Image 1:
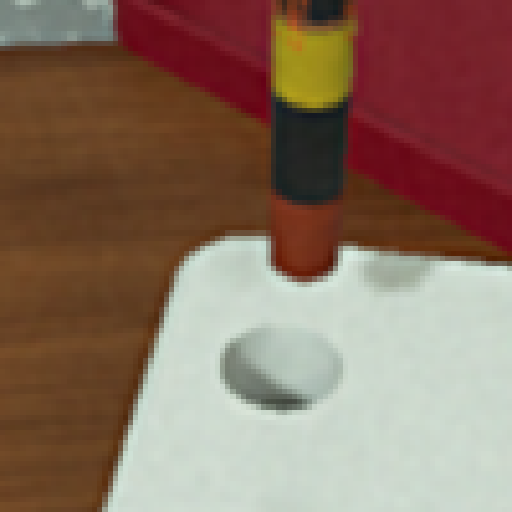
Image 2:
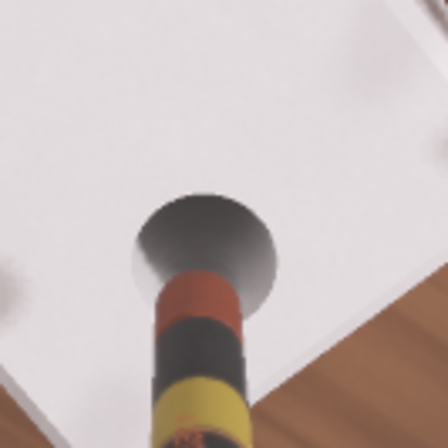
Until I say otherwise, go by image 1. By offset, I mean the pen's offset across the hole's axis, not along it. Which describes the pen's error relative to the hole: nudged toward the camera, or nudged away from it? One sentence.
It's nudged toward the camera.
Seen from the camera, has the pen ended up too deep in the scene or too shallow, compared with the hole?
Too shallow
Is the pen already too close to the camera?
Yes
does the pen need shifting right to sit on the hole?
no
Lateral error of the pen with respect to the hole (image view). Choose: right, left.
Right
